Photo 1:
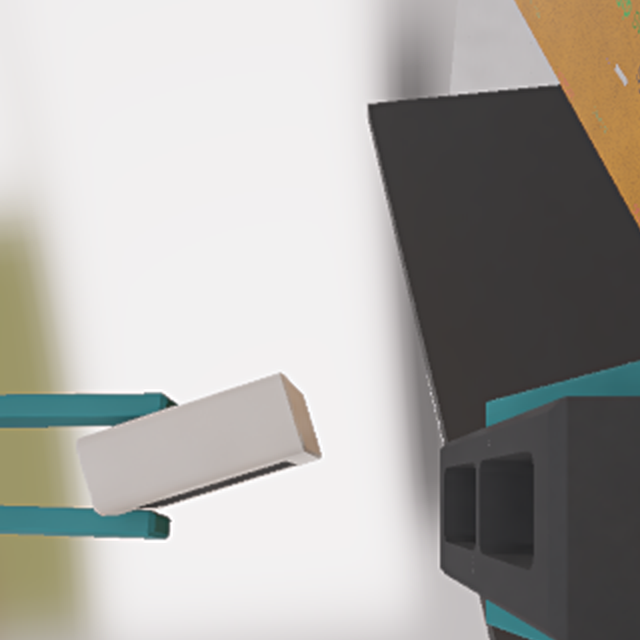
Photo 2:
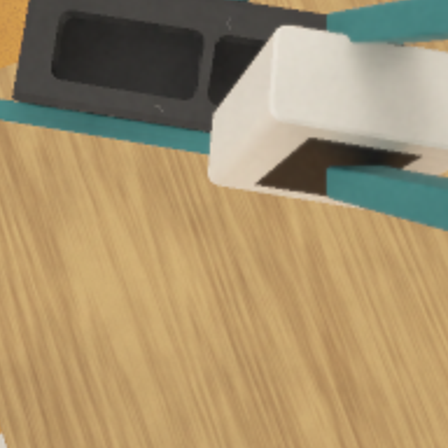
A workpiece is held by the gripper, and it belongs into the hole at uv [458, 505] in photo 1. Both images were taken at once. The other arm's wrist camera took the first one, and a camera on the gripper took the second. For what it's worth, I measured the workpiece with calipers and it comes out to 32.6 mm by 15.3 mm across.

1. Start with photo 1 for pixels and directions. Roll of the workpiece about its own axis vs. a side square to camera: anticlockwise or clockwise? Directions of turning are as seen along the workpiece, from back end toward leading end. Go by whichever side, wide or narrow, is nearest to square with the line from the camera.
anticlockwise
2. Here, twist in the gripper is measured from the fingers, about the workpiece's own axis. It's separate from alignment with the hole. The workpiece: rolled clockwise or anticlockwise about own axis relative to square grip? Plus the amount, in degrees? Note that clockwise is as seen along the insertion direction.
10 deg clockwise
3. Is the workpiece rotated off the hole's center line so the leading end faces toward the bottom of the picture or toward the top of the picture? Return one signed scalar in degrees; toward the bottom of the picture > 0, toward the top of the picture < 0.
-17
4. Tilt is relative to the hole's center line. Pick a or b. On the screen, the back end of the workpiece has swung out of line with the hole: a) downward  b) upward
a
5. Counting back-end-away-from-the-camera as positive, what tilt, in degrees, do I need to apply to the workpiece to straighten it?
-6 degrees
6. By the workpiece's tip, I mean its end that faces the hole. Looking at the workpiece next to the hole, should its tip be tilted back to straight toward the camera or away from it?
Its tip should be tilted back away from the camera.
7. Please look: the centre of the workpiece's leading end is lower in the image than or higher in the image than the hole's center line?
higher
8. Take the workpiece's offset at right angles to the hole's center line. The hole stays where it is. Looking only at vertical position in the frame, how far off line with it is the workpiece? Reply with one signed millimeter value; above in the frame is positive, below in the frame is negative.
+17 mm
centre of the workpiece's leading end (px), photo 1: (304, 418)
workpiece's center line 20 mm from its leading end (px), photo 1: (211, 448)
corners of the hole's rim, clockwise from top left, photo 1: (444, 468), (476, 461), (476, 552), (444, 540)
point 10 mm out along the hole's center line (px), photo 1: (408, 505)
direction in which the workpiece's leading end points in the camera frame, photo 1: [0.95, -0.29, -0.12]
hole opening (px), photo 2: (285, 80)
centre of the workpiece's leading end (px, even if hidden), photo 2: (294, 158)
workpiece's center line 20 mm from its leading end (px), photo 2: (331, 128)
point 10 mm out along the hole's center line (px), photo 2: (293, 77)
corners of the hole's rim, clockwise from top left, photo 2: (216, 33), (366, 56), (355, 128), (205, 103)
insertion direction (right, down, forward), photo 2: [0.06, 0.08, 1.00]
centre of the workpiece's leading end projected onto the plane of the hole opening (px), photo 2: (271, 156)
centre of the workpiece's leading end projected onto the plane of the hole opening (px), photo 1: (458, 418)
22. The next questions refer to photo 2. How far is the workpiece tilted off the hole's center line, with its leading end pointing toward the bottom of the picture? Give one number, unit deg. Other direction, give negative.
16
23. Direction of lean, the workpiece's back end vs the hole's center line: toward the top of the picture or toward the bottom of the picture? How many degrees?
16 deg up
